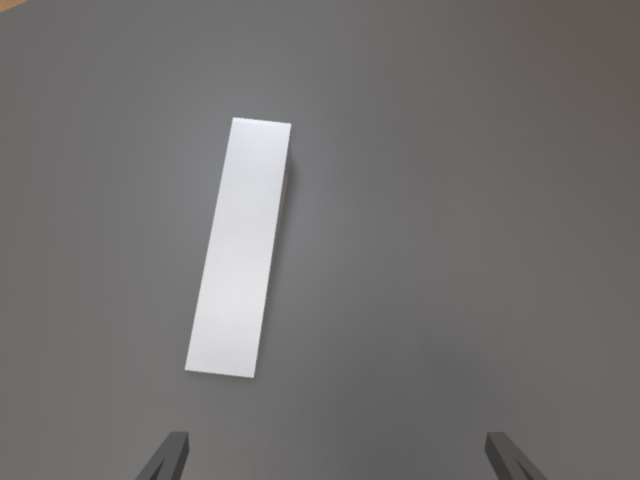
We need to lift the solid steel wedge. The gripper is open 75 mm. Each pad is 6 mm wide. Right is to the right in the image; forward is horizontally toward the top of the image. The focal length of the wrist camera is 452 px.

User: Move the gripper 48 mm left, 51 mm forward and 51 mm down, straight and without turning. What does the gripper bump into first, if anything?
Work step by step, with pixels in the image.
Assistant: Path of the gripper's tip: (339, 441) to (206, 310)
Height above the table: 61 mm to 11 mm
Nothing is in the way.
Answer: Nothing

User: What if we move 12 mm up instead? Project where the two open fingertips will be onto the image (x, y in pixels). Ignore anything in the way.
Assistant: (177, 437) and (504, 437)

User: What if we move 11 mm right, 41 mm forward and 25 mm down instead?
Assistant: (253, 315) and (470, 317)

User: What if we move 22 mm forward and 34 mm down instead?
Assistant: (219, 376) and (438, 377)

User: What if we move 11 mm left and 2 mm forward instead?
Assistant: (144, 432) and (441, 432)

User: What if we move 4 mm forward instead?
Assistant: (190, 425) and (483, 425)
